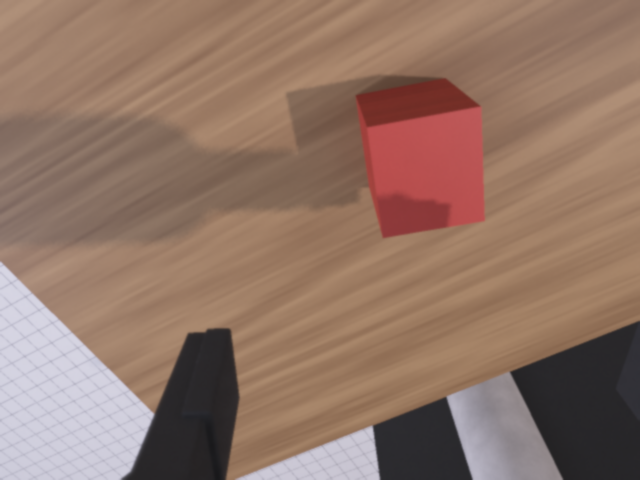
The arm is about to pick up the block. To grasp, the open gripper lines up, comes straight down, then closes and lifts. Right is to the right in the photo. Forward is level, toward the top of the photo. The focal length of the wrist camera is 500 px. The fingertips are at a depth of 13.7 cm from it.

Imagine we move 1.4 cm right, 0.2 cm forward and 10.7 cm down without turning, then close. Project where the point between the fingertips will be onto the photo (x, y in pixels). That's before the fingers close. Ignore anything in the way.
(414, 197)

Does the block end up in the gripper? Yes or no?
Yes
